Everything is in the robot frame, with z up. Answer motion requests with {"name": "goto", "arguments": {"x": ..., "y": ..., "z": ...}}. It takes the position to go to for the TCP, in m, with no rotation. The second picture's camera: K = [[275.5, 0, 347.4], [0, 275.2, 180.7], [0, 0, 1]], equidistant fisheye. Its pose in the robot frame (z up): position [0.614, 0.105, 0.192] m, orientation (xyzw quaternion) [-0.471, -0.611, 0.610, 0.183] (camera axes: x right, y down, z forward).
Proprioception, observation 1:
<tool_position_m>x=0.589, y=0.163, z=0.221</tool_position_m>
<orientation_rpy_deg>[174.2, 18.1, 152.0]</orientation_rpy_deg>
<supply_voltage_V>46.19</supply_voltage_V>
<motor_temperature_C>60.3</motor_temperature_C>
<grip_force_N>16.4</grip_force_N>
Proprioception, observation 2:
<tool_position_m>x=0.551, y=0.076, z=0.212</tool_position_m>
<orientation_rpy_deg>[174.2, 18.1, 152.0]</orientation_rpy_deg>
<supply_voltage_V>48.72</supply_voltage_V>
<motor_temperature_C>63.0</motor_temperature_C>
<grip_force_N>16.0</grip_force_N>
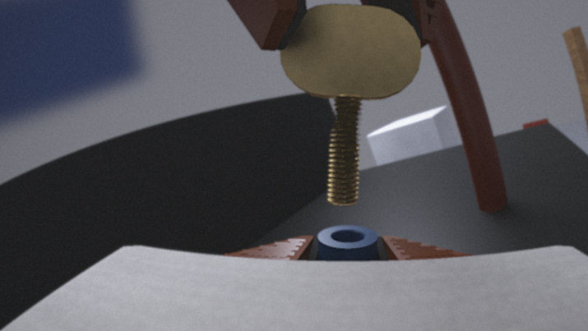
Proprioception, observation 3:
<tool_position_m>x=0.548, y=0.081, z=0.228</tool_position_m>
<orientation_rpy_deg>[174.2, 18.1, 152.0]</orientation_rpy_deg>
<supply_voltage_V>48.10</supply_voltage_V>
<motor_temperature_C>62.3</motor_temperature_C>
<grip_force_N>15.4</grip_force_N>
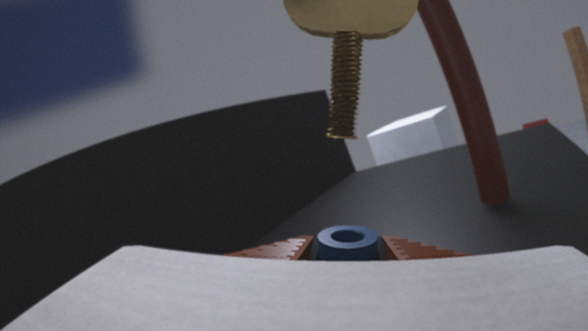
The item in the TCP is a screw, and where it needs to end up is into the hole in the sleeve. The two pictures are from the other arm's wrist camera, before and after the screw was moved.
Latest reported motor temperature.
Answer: 62.3 C
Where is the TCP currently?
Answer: x=0.548, y=0.081, z=0.228
